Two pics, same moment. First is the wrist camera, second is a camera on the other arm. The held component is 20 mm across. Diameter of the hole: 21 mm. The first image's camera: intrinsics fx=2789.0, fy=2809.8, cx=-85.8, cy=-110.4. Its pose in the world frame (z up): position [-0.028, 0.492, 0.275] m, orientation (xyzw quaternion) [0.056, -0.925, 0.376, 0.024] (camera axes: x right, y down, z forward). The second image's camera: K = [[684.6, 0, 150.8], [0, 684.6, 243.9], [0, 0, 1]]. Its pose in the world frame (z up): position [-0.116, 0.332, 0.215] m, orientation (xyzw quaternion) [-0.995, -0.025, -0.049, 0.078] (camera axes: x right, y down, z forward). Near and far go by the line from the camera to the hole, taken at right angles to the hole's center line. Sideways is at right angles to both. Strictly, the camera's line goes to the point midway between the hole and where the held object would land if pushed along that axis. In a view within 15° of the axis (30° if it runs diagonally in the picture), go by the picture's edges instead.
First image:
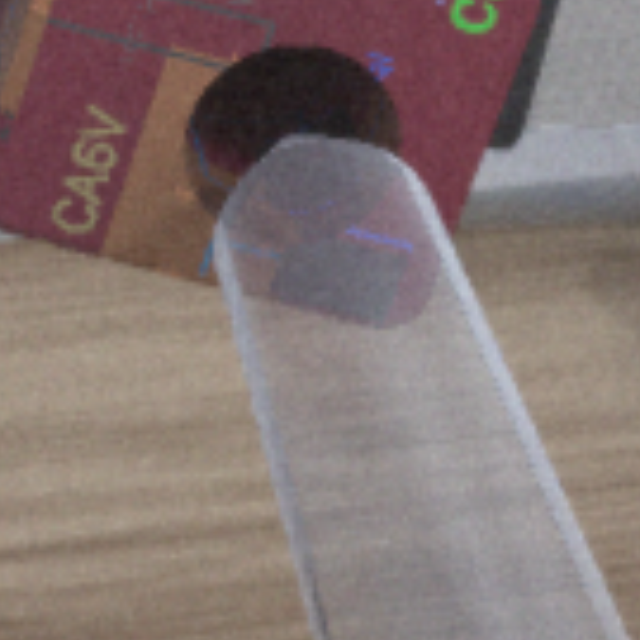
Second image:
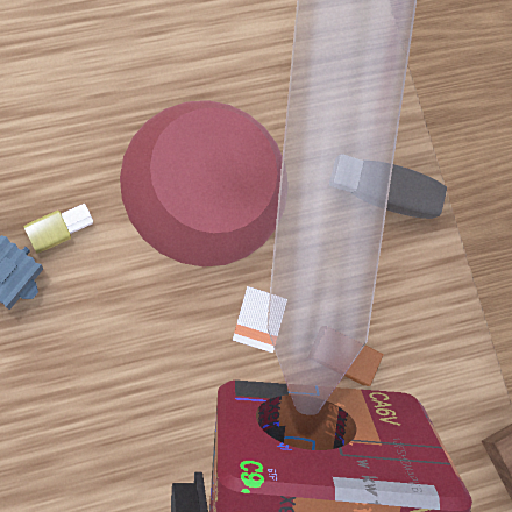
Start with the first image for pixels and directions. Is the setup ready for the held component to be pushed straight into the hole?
Yes. It's lined up and straight, so push it straight in.
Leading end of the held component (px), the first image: [297, 159]
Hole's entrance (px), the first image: [292, 146]
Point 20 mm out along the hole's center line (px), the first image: [324, 238]
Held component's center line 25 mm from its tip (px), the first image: [339, 279]
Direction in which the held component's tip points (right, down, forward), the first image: [-0.02, -0.32, 0.95]
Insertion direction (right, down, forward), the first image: [-0.02, -0.32, 0.95]
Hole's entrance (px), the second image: [305, 420]
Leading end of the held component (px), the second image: [307, 408]
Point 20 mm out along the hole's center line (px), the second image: [315, 335]
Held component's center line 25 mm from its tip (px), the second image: [320, 299]
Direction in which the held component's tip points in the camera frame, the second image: [-0.03, 0.95, 0.32]
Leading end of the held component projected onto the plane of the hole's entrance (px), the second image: [305, 420]
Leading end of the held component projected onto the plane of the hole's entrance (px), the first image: [292, 146]
